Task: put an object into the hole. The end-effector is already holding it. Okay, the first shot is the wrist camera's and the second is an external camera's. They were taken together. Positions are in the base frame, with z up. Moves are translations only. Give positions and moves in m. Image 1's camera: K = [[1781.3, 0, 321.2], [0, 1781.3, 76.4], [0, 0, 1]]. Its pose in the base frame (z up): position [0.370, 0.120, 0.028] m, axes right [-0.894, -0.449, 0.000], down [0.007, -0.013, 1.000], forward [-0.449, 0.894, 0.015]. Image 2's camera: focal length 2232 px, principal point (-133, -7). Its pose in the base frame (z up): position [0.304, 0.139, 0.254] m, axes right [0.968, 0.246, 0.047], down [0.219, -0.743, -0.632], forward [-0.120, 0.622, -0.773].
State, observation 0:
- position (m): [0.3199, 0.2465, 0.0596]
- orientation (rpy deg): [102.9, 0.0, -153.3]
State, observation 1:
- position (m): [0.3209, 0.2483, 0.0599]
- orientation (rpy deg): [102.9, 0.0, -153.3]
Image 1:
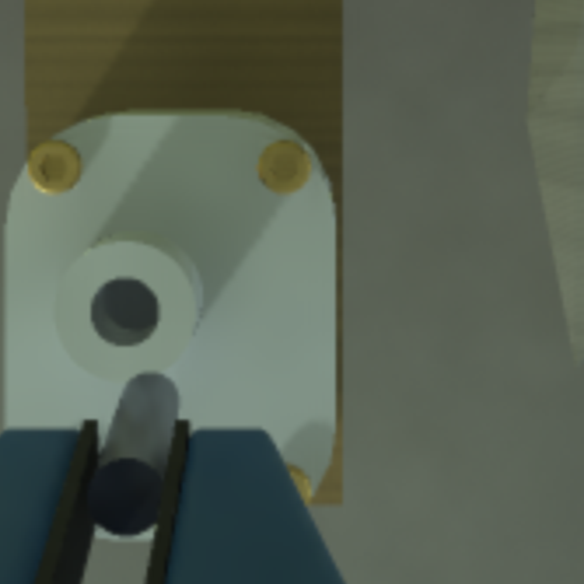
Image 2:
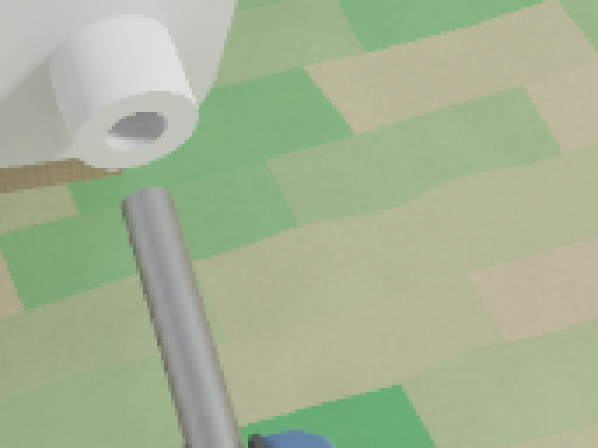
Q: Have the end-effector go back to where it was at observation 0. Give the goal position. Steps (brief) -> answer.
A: Now at [0.3209, 0.2483, 0.0599]
Move by [-0.0010, -0.0018, -0.0003]
x: 0.3209 - 0.0010 = 0.3199
y: 0.2483 - 0.0018 = 0.2465
z: 0.0599 - 0.0003 = 0.0596
Final answer: [0.3199, 0.2465, 0.0596]
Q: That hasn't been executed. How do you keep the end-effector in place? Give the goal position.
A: [0.3209, 0.2483, 0.0599]
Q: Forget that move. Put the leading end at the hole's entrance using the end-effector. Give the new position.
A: [0.3184, 0.2619, 0.0534]
